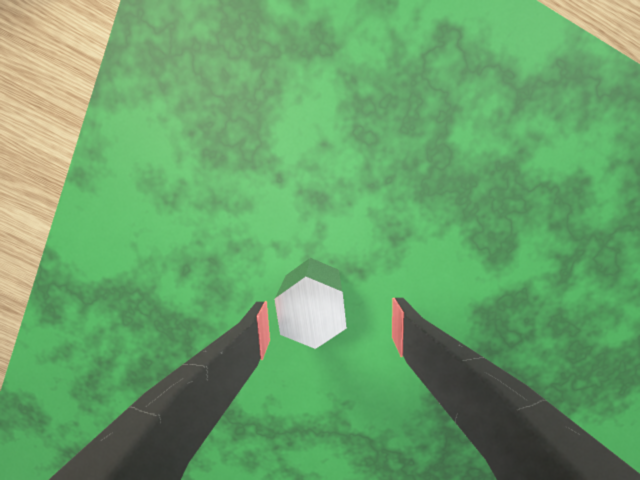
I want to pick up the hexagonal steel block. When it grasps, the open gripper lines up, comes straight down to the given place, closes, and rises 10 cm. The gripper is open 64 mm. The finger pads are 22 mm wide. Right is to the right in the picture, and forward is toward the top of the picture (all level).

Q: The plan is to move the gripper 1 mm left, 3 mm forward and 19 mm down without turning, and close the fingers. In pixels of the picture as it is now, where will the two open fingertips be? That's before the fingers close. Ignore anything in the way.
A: (273, 300) and (381, 297)

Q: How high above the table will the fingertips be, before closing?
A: 24 mm

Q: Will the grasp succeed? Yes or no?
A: Yes

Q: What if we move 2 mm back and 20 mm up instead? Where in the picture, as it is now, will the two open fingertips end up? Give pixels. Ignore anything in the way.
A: (258, 348) and (403, 345)

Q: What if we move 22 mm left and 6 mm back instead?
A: (226, 330) and (348, 327)

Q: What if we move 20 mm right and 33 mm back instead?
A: (308, 376) and (427, 374)
